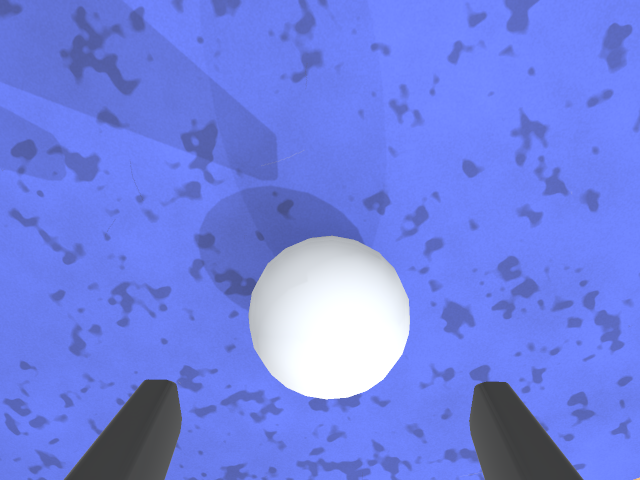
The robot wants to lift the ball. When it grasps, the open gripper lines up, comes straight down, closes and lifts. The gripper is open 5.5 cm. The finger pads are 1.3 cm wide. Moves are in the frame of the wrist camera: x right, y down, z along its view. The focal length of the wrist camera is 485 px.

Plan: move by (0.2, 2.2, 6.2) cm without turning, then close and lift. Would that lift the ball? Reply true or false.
false

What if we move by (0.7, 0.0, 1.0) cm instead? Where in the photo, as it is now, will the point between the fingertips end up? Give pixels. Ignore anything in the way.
(357, 387)

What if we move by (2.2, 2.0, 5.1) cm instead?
(397, 413)

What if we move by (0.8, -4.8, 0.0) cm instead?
(364, 151)
